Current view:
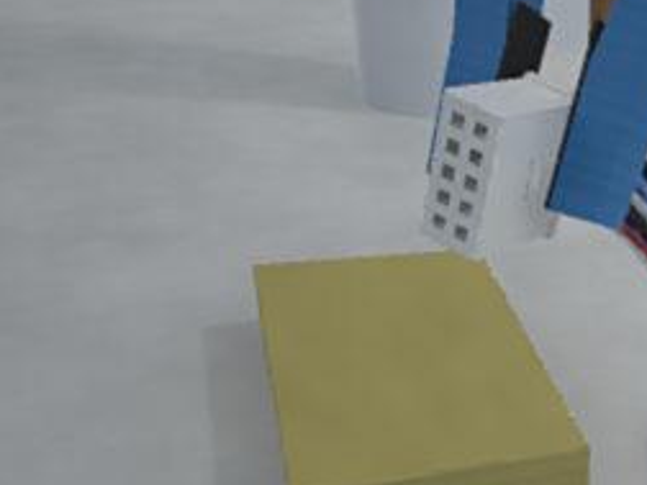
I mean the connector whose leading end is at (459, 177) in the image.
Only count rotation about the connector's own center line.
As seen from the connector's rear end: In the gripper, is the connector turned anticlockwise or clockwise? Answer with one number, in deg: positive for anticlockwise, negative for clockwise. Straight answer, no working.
9
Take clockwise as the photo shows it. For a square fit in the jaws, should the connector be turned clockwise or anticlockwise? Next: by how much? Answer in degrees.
Anticlockwise, 9°
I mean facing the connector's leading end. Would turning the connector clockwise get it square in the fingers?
No
